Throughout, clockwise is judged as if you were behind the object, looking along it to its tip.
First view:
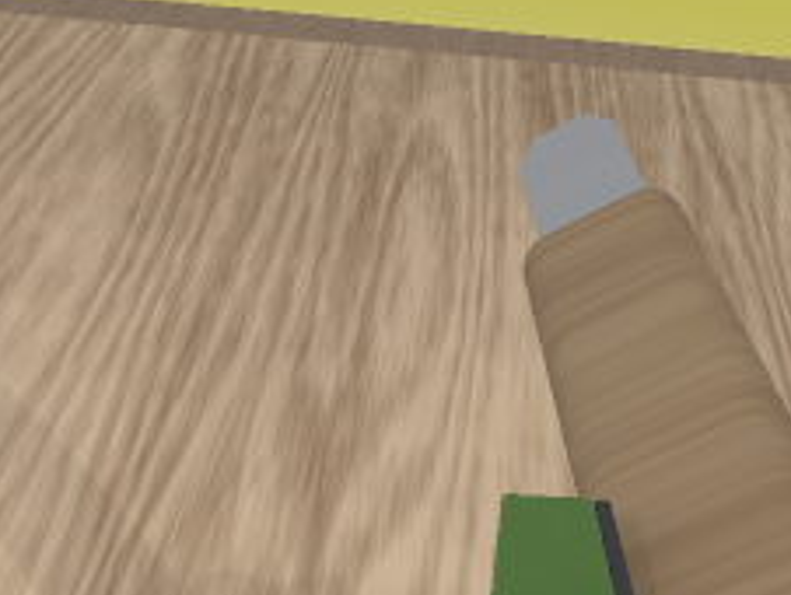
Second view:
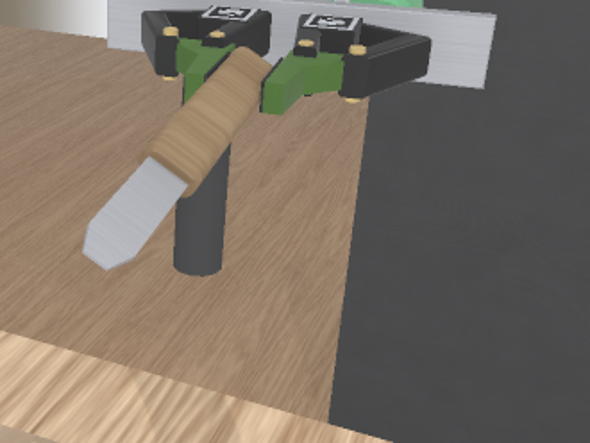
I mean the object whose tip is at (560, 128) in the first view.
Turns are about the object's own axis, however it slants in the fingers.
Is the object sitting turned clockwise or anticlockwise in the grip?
Anticlockwise
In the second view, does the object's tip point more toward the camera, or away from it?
Toward
